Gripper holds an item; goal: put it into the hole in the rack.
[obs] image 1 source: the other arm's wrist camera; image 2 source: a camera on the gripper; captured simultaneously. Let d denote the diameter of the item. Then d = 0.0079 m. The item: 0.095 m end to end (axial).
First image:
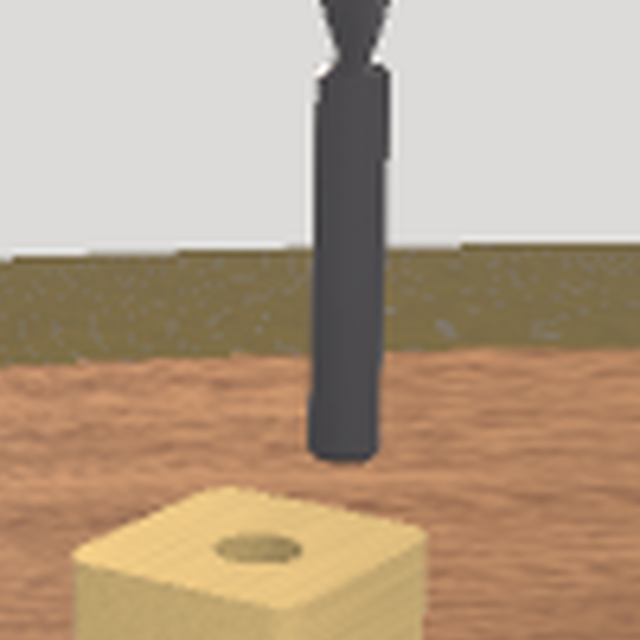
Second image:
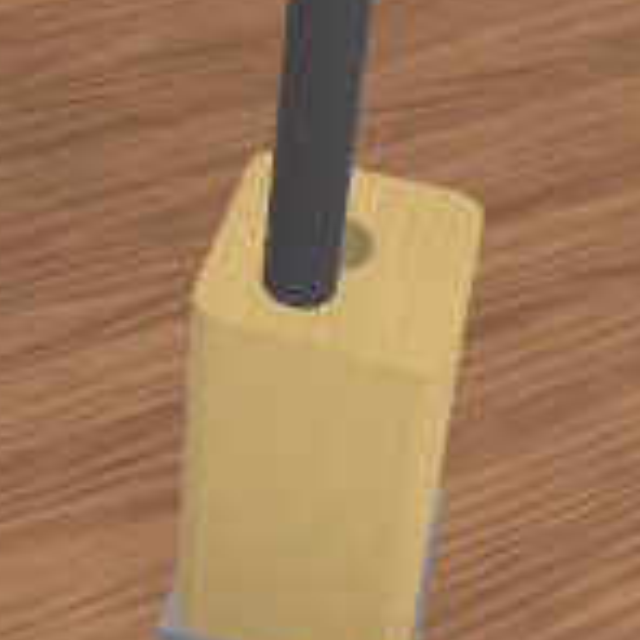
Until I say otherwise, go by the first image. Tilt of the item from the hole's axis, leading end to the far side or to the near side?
Near side
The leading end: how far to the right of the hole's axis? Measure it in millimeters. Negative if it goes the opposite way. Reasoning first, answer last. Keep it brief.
Leading end at (343, 456), hole at (259, 549)
Gap along the axis ≈ 6.5 mm
Pushed straight in, it lands at (341, 512)
Its miss has a component of 82.0 px right
Scale that way ≈ 9.29 px/mm
Offset = 82.0 / 9.29 = 8.8 mm
=> 8.8
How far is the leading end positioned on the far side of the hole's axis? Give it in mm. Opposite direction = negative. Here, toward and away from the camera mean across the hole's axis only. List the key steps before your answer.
The first image: leading end at (343, 456), hole at (259, 549)
The second image: leading end at (298, 286), hole at (333, 241)
Let g be the gap along the axis, d the offset away from the first image's camera, and s the offset to the right in the first image
s ≈ 8.8 mm
In the first image it looks 10.3 mm out along the axis: 0.94 g + 0.33 d - 0.01 s = 10.3
In the second image it looks -4.9 mm out along the axis: 0.76 g - 0.6 d - 0.26 s = -4.9
Solving: g = 6.6 mm, d = 12.7 mm
=> 12.7
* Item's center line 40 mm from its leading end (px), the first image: (352, 92)
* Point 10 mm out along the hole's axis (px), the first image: (260, 458)
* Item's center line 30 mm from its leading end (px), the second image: (324, 50)
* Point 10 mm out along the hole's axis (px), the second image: (340, 172)
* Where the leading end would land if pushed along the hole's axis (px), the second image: (294, 333)
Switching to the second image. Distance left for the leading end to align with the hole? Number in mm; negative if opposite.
-3.2
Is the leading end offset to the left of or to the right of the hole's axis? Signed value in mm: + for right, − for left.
-3.2
